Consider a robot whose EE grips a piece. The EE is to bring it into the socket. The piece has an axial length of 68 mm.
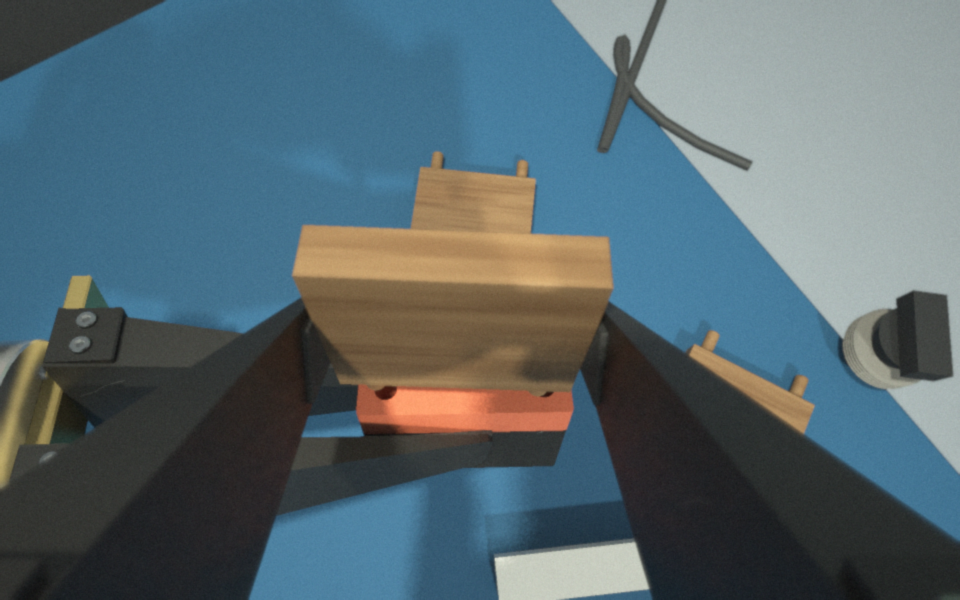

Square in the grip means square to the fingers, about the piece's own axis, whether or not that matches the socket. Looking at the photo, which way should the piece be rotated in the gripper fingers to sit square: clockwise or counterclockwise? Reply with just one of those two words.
counterclockwise
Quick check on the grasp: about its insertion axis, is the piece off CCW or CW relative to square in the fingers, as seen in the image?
CW
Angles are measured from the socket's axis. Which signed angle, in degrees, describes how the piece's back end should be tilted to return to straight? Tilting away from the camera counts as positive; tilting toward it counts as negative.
+5.7°
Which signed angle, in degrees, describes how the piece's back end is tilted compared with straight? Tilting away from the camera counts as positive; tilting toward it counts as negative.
-5.7°
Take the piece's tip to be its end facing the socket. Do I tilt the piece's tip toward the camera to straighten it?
Yes.
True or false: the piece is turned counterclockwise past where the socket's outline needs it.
False
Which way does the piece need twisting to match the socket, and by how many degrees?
Counterclockwise, 3.3°
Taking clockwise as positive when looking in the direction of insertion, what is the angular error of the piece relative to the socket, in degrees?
3.3°
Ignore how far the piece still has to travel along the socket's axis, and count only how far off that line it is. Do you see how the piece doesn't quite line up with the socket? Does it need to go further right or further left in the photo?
It needs to go further right.
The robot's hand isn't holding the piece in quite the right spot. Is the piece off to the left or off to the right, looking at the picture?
It's off to the left.
